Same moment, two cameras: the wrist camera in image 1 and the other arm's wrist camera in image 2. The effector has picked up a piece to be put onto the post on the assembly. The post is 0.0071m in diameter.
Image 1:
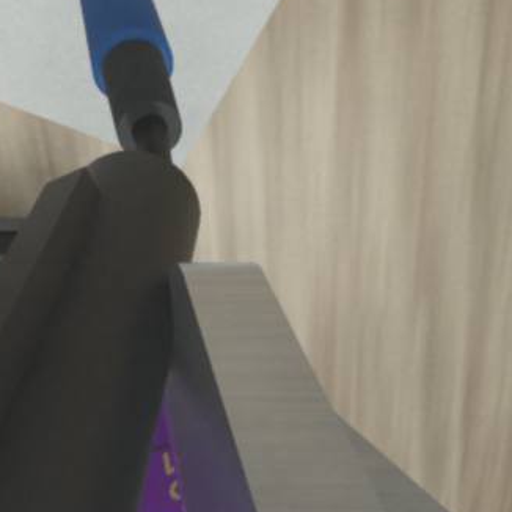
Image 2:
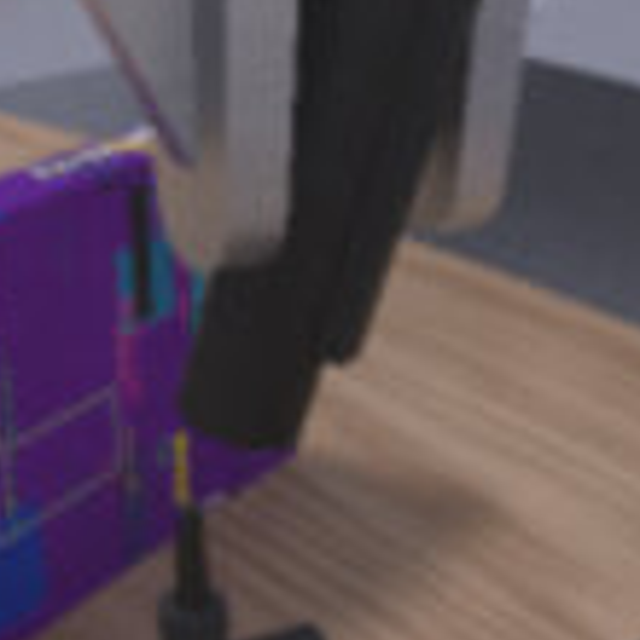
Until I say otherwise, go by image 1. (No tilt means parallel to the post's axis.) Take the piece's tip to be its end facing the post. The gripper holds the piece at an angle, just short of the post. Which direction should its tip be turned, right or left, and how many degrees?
Left, 13.0 degrees
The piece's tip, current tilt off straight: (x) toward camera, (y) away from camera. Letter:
y
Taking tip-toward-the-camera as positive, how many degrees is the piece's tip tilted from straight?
-9.7 degrees
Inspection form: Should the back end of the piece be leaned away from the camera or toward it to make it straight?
The back end should be leaned 9.7° away from the camera.
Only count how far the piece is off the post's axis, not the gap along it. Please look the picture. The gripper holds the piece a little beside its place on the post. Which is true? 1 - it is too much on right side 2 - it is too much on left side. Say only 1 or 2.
2
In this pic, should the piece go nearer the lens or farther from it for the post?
Farther
